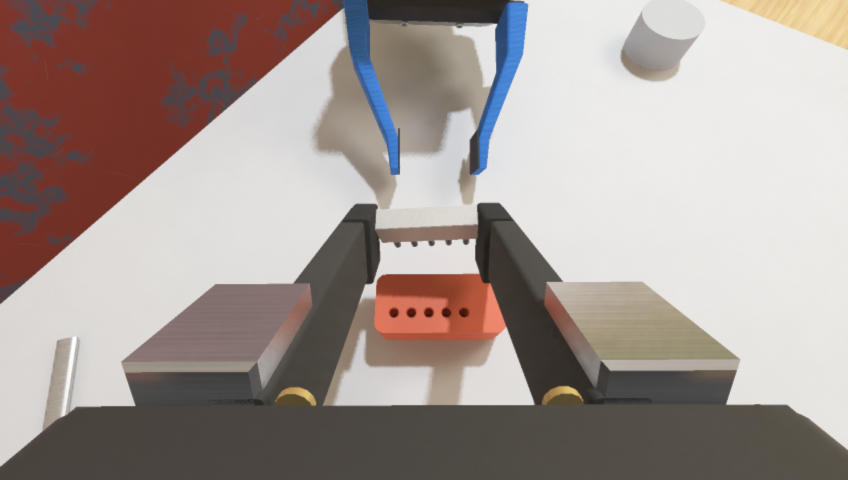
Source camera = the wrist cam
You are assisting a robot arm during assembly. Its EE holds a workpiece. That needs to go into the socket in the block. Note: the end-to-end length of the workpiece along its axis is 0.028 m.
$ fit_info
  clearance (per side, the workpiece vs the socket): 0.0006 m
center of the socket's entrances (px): [428, 312]
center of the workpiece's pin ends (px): [431, 243]
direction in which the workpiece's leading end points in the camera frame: [0.10, 0.38, 0.92]
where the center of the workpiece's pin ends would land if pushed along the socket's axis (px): [431, 249]
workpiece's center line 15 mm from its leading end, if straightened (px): [431, 230]
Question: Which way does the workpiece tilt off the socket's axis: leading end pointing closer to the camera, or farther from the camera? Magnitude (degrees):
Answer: 0 deg
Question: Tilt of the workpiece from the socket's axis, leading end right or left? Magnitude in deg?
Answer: 5 deg right
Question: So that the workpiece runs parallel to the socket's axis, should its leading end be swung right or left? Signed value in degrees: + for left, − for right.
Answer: 5
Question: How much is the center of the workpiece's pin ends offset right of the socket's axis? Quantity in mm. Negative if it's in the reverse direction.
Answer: 0.9
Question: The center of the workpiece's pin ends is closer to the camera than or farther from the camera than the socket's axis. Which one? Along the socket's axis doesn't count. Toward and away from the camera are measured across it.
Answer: farther
